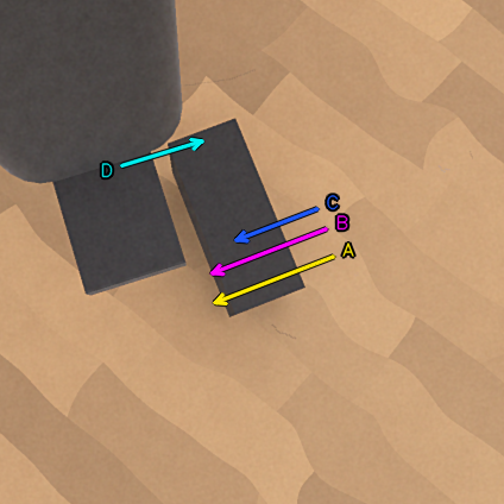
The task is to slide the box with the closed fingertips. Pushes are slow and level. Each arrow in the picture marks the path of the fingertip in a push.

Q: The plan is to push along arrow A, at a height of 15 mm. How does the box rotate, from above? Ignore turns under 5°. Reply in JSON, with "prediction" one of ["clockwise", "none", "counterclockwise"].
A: {"prediction": "clockwise"}

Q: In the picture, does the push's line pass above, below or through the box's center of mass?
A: Below it

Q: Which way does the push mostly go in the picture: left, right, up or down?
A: left

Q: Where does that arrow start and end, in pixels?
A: From (333, 256) to (215, 302)
